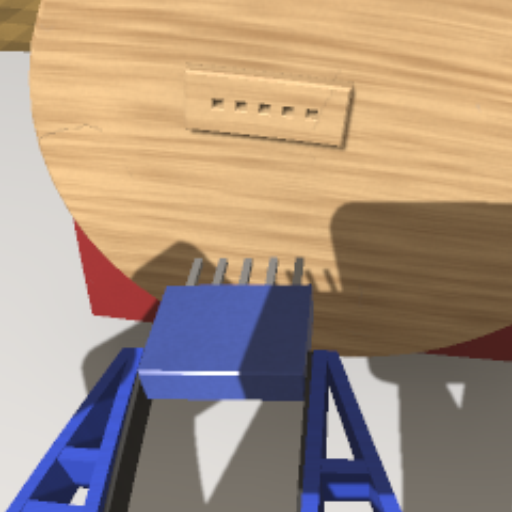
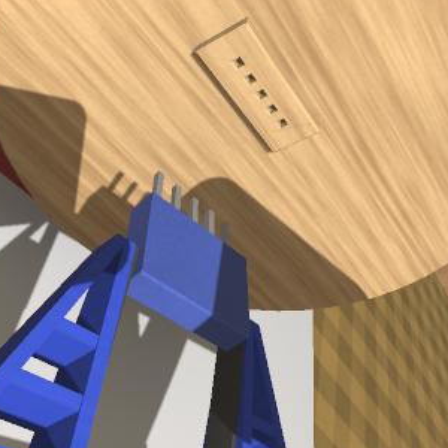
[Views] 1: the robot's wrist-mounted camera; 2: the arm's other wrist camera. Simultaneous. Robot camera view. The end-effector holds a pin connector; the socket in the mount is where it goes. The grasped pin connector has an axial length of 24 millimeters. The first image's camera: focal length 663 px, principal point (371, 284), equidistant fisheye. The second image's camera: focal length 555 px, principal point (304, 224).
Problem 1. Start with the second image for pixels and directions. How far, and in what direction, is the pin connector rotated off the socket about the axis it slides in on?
9 degrees counterclockwise

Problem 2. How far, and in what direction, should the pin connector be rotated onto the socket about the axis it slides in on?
9 degrees clockwise

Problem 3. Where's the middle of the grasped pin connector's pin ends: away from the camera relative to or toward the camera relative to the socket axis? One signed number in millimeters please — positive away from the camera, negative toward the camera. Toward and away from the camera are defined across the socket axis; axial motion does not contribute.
8.9

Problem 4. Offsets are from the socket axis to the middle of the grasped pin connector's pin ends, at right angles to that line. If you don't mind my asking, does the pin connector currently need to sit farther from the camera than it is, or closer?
closer

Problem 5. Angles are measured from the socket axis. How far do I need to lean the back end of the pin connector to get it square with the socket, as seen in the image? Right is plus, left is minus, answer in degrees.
-6°

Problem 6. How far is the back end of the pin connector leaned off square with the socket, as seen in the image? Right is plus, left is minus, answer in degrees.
6°

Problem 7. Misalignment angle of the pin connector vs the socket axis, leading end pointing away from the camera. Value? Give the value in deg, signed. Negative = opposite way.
6

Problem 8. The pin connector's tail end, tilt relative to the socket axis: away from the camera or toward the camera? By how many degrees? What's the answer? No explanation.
Toward, 6 degrees
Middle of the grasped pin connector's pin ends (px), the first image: (248, 260)
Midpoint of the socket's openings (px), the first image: (264, 109)
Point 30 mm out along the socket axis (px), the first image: (231, 248)
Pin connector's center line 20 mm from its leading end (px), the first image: (226, 363)
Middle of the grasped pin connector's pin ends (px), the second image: (193, 200)
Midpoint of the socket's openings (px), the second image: (261, 95)
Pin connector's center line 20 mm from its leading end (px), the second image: (188, 293)
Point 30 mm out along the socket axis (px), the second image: (247, 216)
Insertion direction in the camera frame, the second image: [0.01, -0.72, 0.70]
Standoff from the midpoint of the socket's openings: 19.6 mm
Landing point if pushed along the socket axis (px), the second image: (209, 127)
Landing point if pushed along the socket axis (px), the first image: (265, 174)

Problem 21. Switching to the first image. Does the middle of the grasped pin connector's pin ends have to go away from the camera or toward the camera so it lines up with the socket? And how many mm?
Toward, 11.8 mm

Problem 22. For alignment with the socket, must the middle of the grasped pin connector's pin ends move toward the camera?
Yes
